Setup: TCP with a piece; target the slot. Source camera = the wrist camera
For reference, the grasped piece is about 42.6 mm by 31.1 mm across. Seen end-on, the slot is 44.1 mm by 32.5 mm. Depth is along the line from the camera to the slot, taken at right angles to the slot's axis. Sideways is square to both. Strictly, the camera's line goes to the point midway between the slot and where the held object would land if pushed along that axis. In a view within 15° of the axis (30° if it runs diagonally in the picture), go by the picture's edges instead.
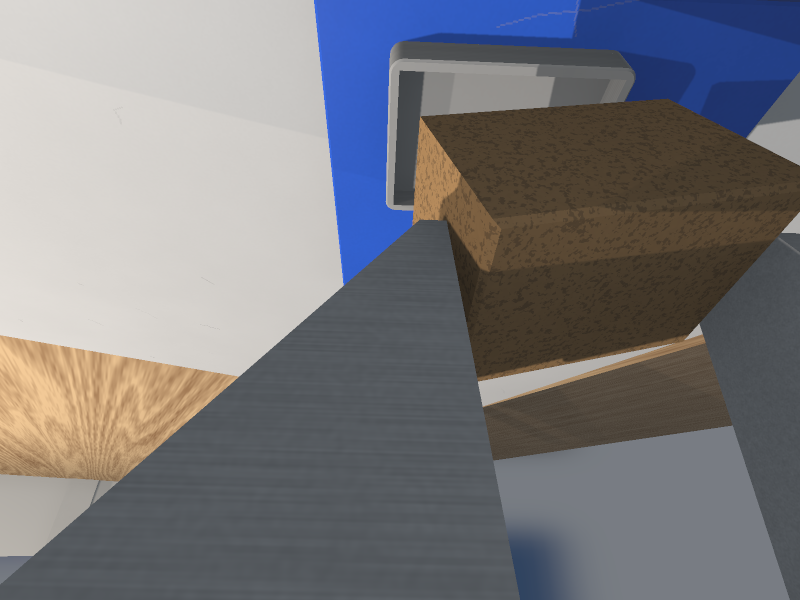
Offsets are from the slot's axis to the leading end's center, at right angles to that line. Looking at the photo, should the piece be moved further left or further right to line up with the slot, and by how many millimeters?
Further left, 3.4 mm
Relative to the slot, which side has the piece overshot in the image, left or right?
Right
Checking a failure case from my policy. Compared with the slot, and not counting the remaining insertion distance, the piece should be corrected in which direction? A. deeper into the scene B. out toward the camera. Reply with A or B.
A
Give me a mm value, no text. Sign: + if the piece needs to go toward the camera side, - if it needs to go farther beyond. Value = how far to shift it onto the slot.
-3.2
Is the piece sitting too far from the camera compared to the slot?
No
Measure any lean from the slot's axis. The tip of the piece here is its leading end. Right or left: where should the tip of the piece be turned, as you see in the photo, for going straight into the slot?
right
